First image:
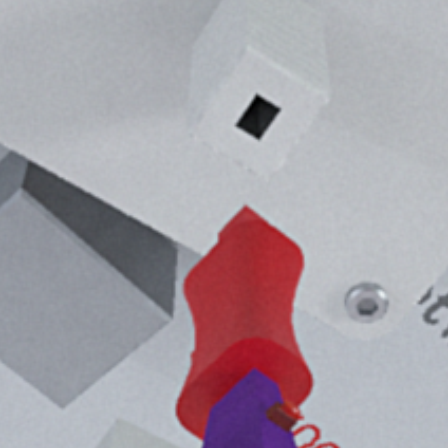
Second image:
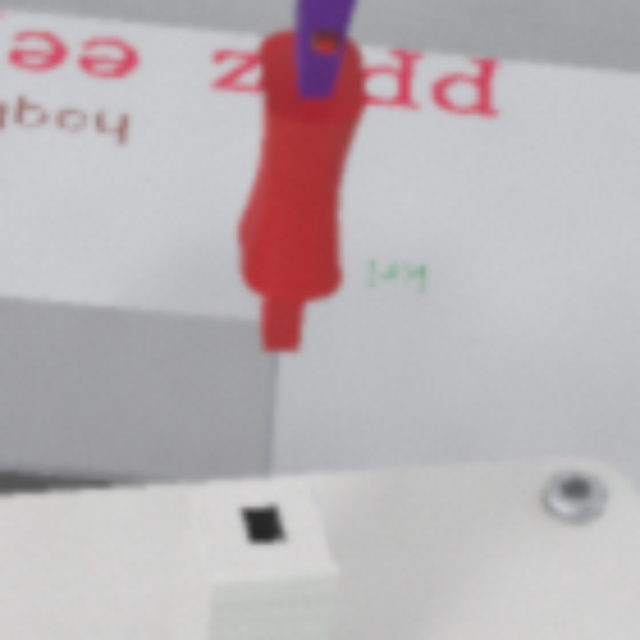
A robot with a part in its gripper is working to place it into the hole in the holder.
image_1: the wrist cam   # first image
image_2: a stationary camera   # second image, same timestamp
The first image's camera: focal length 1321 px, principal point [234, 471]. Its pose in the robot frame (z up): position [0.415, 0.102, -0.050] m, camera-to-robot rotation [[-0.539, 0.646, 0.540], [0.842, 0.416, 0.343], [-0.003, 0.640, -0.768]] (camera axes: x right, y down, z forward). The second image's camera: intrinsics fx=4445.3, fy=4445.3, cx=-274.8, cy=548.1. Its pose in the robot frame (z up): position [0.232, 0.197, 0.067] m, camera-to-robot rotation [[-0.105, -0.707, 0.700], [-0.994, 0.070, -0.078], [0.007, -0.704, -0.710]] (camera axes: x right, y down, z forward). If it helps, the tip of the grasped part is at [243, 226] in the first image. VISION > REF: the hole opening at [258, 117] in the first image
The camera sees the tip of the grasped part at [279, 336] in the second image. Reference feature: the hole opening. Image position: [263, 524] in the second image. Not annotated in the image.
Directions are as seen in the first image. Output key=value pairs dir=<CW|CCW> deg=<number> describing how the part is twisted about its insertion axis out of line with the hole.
dir=CW deg=8

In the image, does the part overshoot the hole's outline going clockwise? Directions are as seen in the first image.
Yes.

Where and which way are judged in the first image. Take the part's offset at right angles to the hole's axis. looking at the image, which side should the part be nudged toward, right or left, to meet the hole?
right

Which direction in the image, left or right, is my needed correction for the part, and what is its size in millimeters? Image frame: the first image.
Right, 1.4 mm

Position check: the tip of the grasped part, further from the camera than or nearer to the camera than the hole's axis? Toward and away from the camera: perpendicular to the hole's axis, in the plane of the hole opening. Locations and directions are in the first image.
Further

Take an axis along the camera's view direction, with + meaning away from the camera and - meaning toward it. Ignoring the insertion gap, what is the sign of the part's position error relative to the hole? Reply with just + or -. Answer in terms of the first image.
+

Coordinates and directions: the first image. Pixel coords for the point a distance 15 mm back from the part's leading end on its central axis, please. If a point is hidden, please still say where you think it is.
[243, 325]

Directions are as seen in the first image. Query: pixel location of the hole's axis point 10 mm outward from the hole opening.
[259, 167]

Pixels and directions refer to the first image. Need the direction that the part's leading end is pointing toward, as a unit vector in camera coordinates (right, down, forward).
[0.00, -0.64, 0.77]

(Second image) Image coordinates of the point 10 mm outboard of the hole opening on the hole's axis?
[276, 427]

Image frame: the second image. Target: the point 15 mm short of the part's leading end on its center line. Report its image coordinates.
[299, 176]

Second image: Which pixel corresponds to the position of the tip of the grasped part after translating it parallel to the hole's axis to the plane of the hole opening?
[257, 501]

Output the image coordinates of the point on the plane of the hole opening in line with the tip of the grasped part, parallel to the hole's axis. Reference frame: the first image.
[242, 138]
